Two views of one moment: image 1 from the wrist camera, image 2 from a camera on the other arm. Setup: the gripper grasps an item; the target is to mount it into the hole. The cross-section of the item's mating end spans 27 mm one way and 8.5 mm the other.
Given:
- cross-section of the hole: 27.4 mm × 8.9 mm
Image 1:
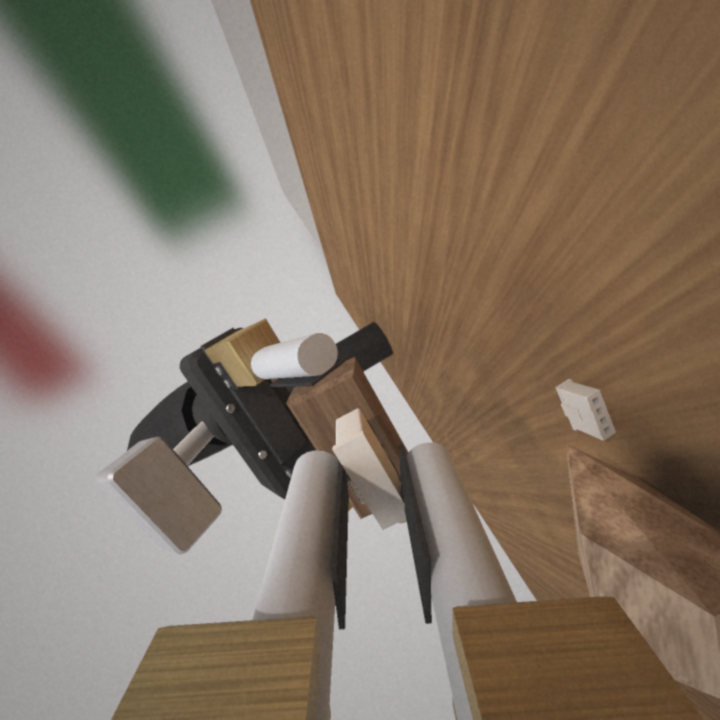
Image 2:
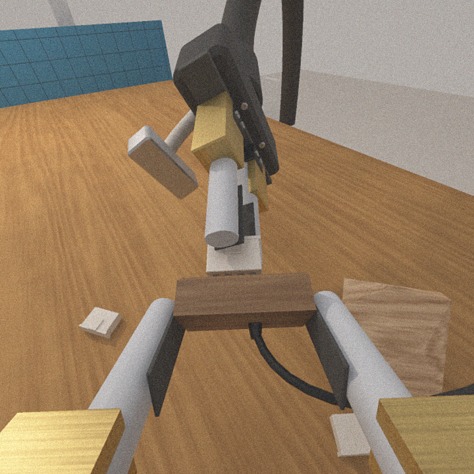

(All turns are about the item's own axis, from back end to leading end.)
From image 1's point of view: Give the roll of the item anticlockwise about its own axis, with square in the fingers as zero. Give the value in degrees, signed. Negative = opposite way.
24
